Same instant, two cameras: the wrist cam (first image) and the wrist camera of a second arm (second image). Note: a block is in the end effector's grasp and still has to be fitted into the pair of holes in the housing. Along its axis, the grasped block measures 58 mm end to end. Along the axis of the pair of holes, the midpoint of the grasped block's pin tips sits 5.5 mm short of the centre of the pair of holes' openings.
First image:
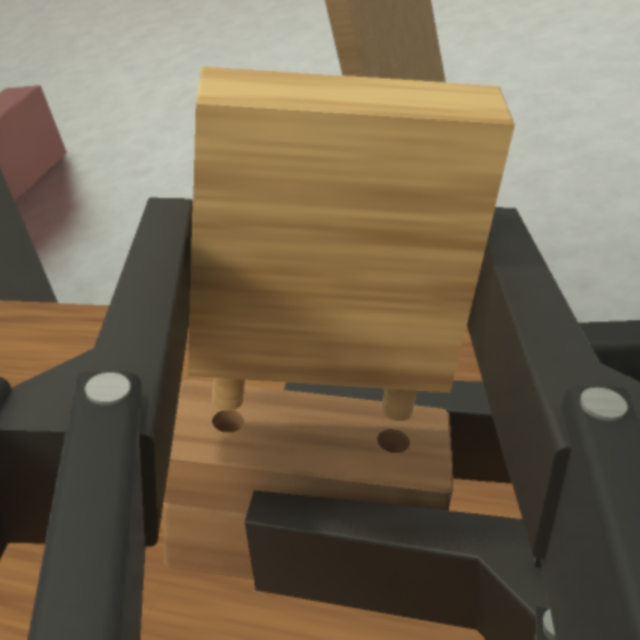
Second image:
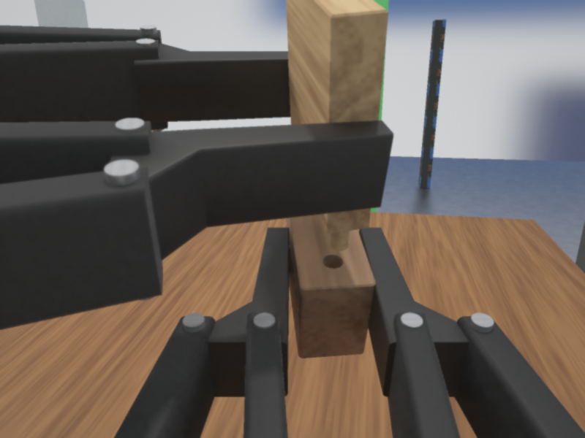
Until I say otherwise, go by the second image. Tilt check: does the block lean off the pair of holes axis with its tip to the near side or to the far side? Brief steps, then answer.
Tip at (325, 213)
50 mm back along its center line: (327, 28)
If it were straight, that would be at (338, 25)
The difference has a component of 2.5 px to the near side
At about 1.22 px/mm, that's 2.5 / 1.22 = 2.0 mm
Its tail end leans asin(2.0 / 50) = 2° that way, so its tip points to the far side
Final answer: far side
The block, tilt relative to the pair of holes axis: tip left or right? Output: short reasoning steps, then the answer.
Tip at (325, 213)
50 mm back along its center line: (327, 28)
If it were straight, that would be at (338, 25)
The difference has a component of 10.2 px left
At about 4.7 px/mm, that's 10.2 / 4.7 = 2.2 mm
Its tail end leans asin(2.2 / 50) = 3° that way, so its tip points right
Final answer: right
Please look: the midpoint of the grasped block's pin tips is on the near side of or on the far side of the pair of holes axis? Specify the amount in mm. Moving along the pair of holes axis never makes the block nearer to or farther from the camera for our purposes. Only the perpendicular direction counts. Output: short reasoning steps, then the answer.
The second image: tip at (325, 213), pair of holes at (324, 229)
The first image: tip at (312, 407), pair of holes at (310, 430)
Let g be the gap along the axis, d the offset away from the second image's camera, and s the offset to the right in the second image
s ≈ -0.2 mm
In the second image it looks 4.3 mm out along the axis: 0.79 g + 0.61 d = 4.3
In the first image it looks 0.0 mm across the axis (right is positive): -0.98 d + 0.21 s = 0.0
Solving: g = 5.5 mm, d = 0.0 mm
Final answer: 0.0 mm
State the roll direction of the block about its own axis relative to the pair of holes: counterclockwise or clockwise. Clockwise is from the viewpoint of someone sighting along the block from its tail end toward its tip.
counterclockwise
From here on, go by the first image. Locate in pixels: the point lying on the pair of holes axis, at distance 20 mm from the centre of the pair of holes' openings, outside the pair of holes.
(318, 337)
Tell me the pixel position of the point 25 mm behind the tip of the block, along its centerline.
(327, 289)
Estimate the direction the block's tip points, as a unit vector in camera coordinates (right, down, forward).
[-0.06, 0.83, 0.55]
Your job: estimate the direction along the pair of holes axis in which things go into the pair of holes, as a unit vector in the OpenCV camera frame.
[-0.04, 0.86, 0.51]
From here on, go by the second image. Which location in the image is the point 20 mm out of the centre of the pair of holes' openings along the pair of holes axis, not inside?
(329, 168)
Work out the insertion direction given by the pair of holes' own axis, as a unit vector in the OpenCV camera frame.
[-0.01, 0.80, 0.59]
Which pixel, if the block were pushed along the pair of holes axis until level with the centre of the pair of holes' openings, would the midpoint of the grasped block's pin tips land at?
(324, 229)
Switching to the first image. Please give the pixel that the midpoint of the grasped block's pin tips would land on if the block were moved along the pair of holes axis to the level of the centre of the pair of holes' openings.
(310, 431)
